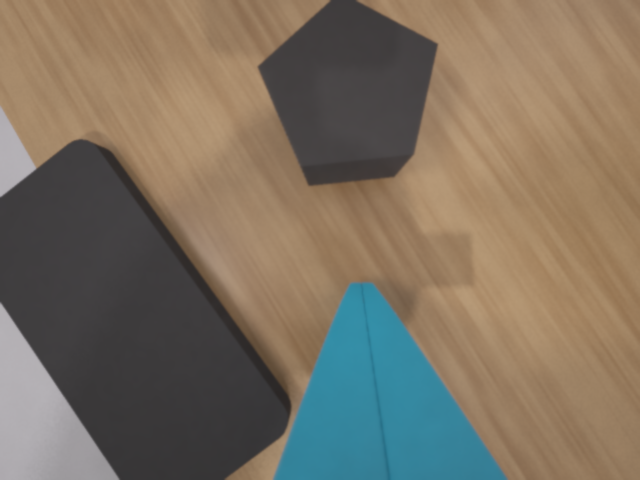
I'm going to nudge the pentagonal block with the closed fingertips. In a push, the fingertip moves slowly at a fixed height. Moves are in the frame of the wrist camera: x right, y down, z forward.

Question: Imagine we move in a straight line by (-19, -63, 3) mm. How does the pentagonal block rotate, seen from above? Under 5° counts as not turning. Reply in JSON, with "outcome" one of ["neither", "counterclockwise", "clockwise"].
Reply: {"outcome": "clockwise"}
